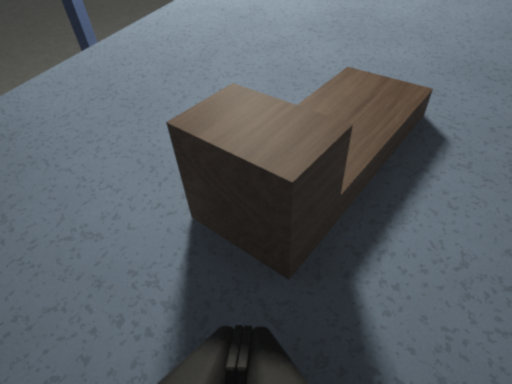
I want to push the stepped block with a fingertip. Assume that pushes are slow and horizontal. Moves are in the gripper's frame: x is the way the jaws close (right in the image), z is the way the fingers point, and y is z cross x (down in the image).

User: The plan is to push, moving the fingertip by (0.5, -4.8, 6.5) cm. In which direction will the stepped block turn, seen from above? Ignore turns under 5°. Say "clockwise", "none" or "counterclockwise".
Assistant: clockwise

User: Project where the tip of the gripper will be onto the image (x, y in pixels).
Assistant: (265, 171)

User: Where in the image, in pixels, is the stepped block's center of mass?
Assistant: (308, 149)

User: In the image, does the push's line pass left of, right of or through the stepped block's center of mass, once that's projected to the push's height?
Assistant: Left of it

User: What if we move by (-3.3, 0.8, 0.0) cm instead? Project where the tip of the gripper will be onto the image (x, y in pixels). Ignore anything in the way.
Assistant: (138, 372)

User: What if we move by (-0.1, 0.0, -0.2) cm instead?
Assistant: (238, 352)

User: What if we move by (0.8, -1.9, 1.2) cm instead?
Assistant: (271, 273)

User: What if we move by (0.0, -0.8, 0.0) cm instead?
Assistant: (243, 323)
